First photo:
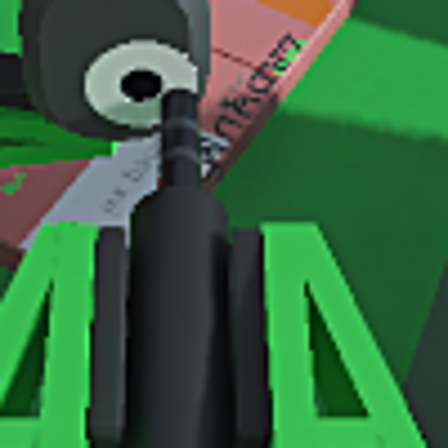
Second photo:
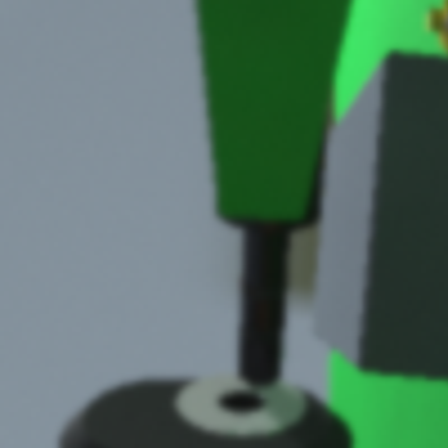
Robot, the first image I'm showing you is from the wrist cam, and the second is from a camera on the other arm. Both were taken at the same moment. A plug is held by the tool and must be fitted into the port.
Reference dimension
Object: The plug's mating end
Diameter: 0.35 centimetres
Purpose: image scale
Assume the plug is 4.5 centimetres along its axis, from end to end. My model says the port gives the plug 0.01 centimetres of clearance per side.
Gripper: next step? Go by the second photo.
Swing the plug's back end 2.4° away from the viewer, pivoting on its tip. Shift the plug 0.1 cm to the left and 0.3 cm toward the viewer. Then slide it straight in.
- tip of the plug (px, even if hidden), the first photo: (179, 98)
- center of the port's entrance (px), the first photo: (141, 85)
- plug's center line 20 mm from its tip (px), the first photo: (179, 277)
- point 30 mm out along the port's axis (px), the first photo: (151, 364)
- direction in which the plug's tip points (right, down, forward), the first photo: [0.01, -0.78, 0.62]
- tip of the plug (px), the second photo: (259, 380)
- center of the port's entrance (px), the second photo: (241, 402)
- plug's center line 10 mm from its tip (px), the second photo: (265, 262)
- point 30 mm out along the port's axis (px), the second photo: (246, 4)
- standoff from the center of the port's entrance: 0.0 cm
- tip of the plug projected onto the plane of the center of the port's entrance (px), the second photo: (259, 382)
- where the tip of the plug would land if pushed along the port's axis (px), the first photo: (179, 96)

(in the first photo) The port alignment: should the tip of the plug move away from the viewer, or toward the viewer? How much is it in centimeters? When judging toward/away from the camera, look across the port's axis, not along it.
0.2 cm toward

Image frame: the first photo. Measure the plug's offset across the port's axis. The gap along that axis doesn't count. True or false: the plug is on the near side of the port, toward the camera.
False

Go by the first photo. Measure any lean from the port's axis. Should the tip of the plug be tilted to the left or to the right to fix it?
The tip should be tilted to the left.

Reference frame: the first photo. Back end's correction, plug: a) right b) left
a
